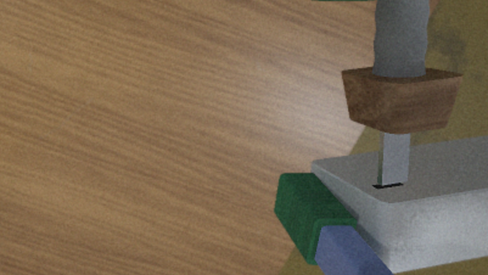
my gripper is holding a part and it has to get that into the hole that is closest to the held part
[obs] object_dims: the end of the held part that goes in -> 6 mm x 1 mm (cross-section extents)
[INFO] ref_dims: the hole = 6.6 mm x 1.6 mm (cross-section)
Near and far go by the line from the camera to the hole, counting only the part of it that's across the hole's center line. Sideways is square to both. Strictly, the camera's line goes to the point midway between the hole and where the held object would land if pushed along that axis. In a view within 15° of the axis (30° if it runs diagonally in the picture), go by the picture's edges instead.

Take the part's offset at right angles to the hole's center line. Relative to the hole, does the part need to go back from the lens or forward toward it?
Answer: Back from the lens, 5.4 mm.
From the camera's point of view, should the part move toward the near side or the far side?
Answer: Toward the far side.
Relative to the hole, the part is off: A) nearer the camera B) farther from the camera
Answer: A
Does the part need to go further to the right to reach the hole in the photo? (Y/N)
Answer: N
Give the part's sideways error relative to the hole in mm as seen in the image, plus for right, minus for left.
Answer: +0.7 mm
